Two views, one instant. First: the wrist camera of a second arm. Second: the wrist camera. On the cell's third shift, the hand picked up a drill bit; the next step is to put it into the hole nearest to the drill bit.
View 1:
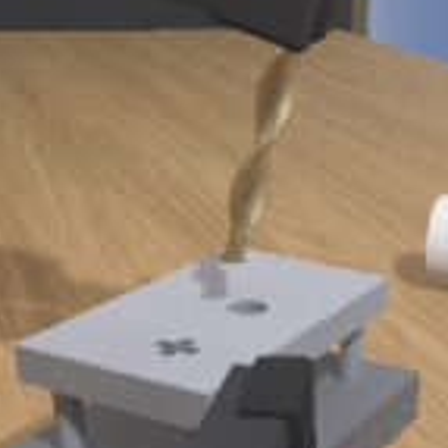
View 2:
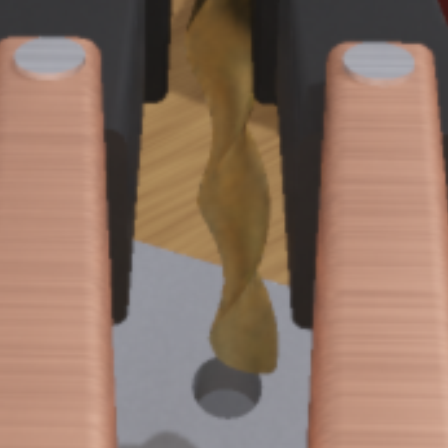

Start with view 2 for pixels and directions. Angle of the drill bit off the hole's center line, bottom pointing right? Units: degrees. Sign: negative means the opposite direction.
5

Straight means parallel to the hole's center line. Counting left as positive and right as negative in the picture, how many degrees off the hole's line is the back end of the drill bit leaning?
5°

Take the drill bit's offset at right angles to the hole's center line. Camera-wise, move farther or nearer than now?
Farther

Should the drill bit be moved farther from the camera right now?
Yes

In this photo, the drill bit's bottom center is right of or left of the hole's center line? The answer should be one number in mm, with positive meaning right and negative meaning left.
1.8

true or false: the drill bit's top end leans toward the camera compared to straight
false

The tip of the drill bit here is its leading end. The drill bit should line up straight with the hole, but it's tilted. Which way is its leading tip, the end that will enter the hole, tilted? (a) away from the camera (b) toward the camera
b
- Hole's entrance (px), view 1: [248, 307]
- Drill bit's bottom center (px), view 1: [232, 260]
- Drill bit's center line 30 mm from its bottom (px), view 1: [275, 98]
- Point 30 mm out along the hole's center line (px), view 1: [245, 147]
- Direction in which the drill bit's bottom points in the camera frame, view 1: [-0.31, 0.88, 0.37]
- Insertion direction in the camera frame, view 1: [-0.05, 0.90, 0.44]
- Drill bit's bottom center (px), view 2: [245, 359]
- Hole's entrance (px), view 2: [227, 386]
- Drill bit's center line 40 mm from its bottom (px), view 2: [221, 33]
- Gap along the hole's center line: 9.6 mm
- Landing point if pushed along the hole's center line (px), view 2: [242, 407]
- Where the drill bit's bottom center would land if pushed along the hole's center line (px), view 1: [233, 309]

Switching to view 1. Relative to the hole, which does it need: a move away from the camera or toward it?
away
